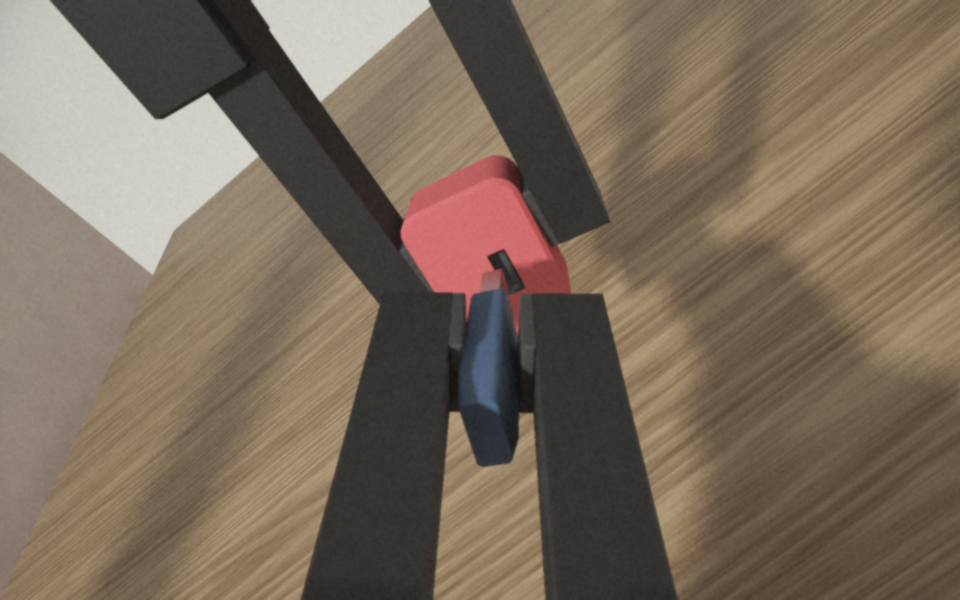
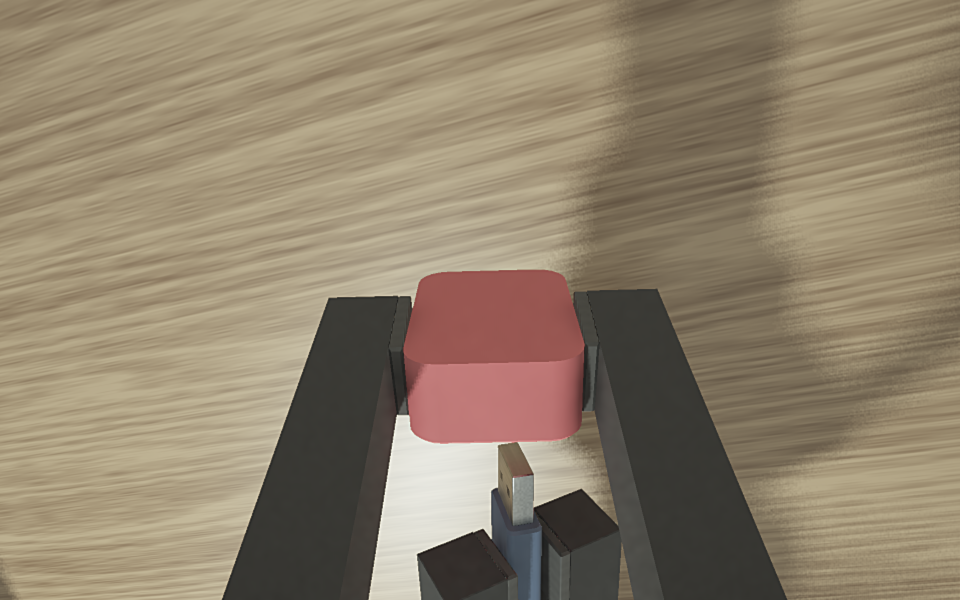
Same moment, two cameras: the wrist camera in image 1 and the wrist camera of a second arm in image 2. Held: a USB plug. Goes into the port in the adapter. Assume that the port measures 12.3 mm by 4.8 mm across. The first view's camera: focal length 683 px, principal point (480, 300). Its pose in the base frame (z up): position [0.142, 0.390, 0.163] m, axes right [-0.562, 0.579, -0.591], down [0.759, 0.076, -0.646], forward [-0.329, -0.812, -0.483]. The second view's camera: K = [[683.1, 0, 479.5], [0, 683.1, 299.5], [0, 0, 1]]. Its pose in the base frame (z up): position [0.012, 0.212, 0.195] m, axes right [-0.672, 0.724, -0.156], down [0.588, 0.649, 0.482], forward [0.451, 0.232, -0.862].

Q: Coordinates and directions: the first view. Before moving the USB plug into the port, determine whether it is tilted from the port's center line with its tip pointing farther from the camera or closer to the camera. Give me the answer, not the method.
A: farther

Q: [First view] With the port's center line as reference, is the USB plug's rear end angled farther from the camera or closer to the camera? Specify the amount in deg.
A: 2° closer

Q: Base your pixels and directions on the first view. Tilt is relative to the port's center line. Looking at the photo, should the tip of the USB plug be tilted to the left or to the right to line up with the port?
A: To the left.

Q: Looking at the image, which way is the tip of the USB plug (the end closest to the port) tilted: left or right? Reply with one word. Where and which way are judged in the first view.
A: right

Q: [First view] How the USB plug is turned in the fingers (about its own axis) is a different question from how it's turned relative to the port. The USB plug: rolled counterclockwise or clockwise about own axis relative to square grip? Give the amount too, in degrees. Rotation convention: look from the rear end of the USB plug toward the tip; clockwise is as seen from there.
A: 14° counterclockwise

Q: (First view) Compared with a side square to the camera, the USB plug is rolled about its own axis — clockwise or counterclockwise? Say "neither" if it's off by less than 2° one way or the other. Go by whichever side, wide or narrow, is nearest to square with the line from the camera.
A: counterclockwise

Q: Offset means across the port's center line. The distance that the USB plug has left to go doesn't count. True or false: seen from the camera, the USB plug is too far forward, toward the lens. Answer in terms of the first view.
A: True

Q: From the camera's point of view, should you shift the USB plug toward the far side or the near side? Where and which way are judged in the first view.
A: The far side

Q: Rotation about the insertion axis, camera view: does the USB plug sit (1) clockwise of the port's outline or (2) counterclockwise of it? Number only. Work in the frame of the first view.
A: 1
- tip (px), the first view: (498, 294)
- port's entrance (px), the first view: (506, 272)
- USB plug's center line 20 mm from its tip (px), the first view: (494, 344)
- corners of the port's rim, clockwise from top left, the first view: (486, 256), (504, 248), (526, 288), (508, 295)
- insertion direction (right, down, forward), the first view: [0.03, -0.53, 0.85]
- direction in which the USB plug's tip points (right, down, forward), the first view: [0.07, -0.50, 0.87]
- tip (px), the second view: (515, 458)
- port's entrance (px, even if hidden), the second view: (512, 376)
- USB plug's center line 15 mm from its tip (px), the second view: (515, 518)
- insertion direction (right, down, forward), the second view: [-0.03, -0.92, -0.40]
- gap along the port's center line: 16.6 mm
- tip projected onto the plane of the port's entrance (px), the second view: (514, 387)
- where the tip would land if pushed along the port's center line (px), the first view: (499, 258)

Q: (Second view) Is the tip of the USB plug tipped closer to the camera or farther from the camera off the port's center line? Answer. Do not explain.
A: farther

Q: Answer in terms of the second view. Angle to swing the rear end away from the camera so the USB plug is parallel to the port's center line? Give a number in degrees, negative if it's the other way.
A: 3
